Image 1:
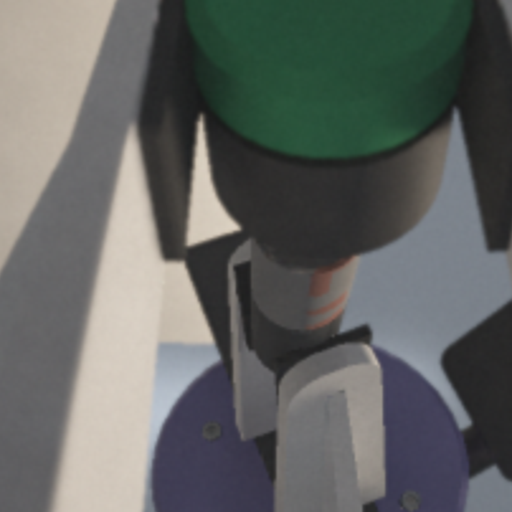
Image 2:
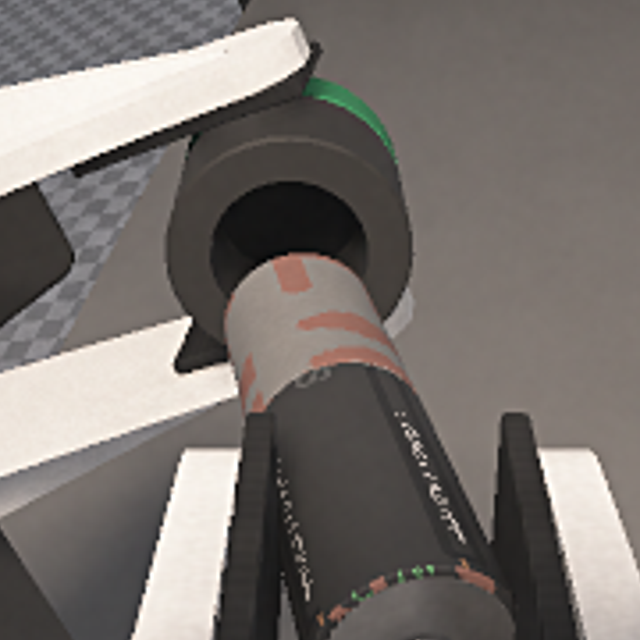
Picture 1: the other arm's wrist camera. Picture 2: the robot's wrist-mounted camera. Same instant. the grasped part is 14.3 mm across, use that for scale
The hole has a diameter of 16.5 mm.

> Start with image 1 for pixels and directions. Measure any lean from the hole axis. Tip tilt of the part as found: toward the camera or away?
As found, the tip is tilted 8° toward the camera.
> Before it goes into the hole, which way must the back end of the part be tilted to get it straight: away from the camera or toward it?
The back end must be tilted 8° toward the camera.
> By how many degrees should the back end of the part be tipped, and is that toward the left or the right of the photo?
3°, toward the right.
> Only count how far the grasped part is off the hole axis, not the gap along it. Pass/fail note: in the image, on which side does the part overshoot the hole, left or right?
Left
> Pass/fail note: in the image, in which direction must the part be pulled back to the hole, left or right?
Right
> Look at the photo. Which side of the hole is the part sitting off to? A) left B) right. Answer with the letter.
A
